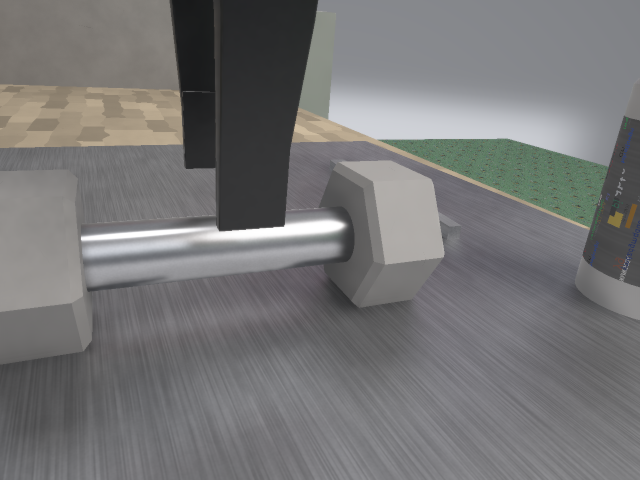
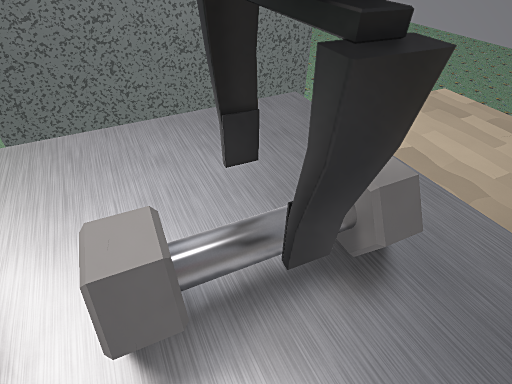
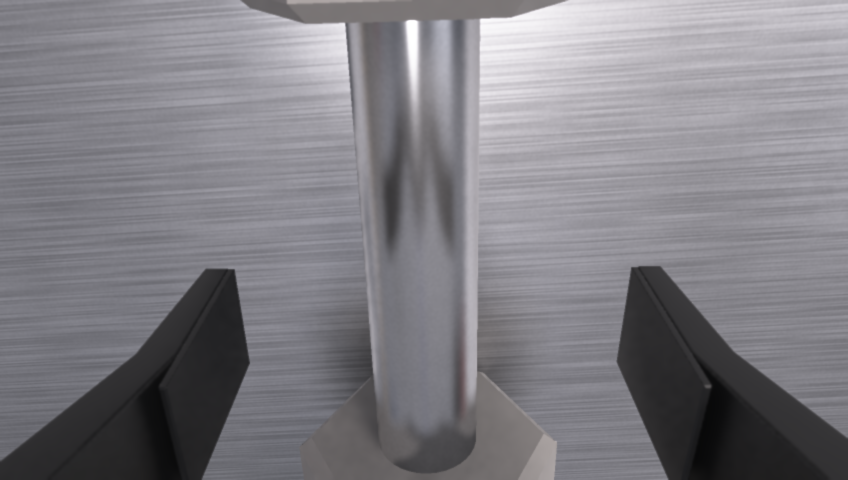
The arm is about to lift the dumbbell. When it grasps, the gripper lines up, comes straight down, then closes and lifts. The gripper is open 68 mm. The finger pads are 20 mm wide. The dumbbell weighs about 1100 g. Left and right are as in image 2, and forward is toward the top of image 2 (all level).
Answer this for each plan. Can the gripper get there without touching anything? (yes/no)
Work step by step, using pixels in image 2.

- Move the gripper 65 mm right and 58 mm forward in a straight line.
Path of the gripper's tip: (267, 201) to (365, 142)
Height above the table: 50 mm to 50 mm
After 46 mm, a finger hits the dumbbell at (380, 198).
Answer: no
